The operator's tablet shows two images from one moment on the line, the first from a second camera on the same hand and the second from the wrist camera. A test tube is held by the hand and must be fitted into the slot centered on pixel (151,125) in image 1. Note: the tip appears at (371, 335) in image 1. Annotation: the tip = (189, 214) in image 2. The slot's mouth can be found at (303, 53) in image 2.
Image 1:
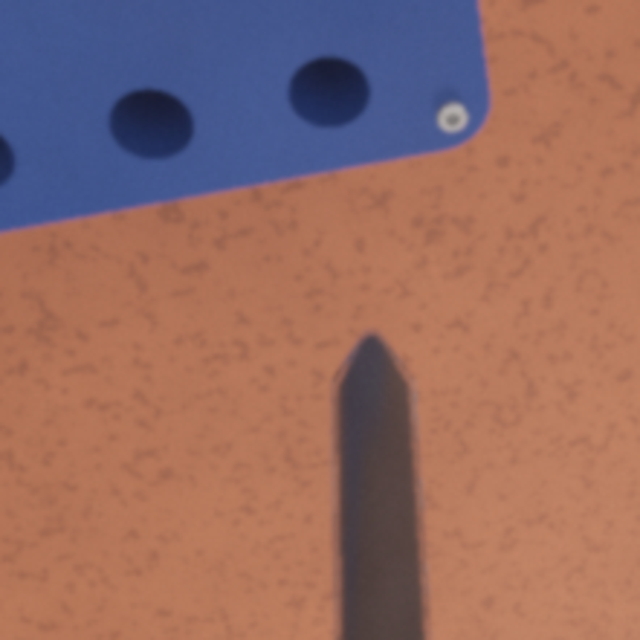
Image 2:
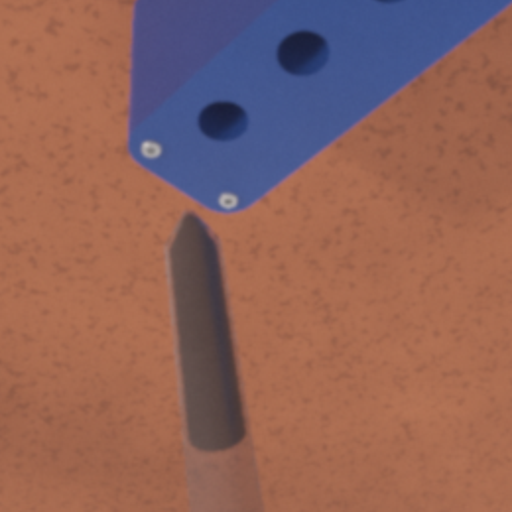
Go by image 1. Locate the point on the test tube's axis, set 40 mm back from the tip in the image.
(382, 611)
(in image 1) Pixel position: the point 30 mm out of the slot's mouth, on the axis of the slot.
(155, 278)
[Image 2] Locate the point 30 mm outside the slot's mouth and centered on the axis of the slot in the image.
(319, 155)
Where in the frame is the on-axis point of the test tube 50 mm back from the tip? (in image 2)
(219, 451)
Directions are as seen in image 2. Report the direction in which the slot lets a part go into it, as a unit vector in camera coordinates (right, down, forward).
[-0.13, -0.76, 0.64]
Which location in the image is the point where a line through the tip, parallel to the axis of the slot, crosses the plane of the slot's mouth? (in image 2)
(186, 92)
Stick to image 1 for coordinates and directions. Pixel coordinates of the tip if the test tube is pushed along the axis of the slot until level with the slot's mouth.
(341, 160)
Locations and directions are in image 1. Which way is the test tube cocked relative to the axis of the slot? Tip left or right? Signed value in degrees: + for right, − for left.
5
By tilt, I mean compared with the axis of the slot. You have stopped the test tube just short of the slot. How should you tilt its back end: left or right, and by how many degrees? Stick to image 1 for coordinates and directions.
Right, 5°
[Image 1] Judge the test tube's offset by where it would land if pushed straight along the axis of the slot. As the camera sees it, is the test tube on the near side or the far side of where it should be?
the far side
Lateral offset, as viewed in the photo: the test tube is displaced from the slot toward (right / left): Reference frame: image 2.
Left
